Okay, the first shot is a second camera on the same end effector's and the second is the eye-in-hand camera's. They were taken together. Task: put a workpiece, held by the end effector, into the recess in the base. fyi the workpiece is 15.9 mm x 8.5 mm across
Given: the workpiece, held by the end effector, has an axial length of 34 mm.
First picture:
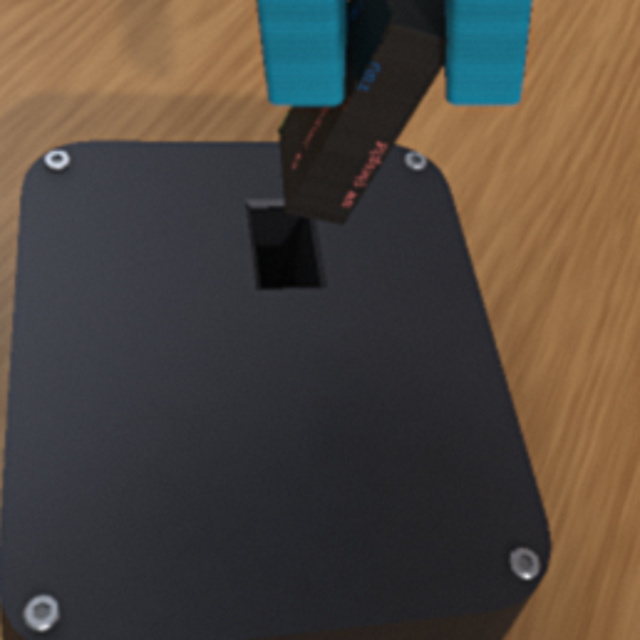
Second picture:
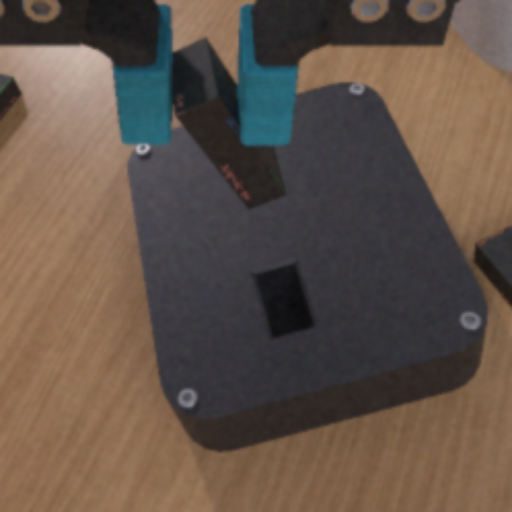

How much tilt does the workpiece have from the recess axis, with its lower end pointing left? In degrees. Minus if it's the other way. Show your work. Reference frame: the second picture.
Lower end at [260, 173]
30 mm back along its center line: [199, 86]
If it were straight, that would be at [237, 70]
The difference has a component of 40.4 px left
At about 5.47 px/mm, that's 40.4 / 5.47 = 7.4 mm
Its upper end leans asin(7.4 / 30) = 14° that way, so its lower end points right
Answer: -14
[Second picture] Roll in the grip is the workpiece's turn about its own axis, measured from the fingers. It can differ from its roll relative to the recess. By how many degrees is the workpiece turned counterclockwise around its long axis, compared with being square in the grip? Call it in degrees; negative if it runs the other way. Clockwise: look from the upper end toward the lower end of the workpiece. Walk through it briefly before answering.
Across its lower end, its midline runs from [242, 180] to [279, 165]
Square in the fingers, that would run from [242, 178] to [279, 168]
So it's rolled about 8° counterclockwise
Answer: 8
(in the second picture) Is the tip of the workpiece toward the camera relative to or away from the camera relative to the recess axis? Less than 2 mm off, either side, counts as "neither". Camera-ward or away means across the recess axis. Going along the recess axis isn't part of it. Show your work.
The second picture: lower end at [260, 173], recess at [283, 297]
The first picture: lower end at [309, 176], recess at [285, 242]
Let g be the gap along the axis, d the offset away from the second picture's camera, and s the offset to the right in the second picture
s ≈ 1.5 mm
In the second picture it looks 26.1 mm out along the axis: 0.5 g + 0.86 d - 0.01 s = 26.1
In the first picture it looks 9.5 mm out along the axis: 0.64 g - 0.75 d - 0.17 s = 9.5
Solving: g = 30.2 mm, d = 12.8 mm
Answer: Away
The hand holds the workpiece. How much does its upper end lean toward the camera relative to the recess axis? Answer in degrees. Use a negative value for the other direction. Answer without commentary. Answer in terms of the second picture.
2
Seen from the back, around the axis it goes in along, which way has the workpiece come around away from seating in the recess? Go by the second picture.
Clockwise
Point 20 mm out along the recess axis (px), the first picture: [303, 159]
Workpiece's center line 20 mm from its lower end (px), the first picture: [369, 73]
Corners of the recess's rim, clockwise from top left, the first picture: [250, 203], [308, 202], [322, 284], [261, 285]
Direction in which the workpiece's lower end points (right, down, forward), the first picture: [-0.43, 0.70, 0.57]
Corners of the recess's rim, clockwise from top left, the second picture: [254, 272], [294, 261], [314, 324], [272, 336]
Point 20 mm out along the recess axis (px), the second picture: [271, 249]
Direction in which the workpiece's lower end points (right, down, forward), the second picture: [0.43, 0.55, 0.71]
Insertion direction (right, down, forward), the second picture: [0.20, 0.65, 0.73]
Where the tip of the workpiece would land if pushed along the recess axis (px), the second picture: [278, 250]
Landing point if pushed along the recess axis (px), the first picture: [281, 306]
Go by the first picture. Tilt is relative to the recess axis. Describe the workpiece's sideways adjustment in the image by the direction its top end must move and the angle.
Left, 13°
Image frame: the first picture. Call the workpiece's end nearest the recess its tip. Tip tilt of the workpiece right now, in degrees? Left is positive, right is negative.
+13°
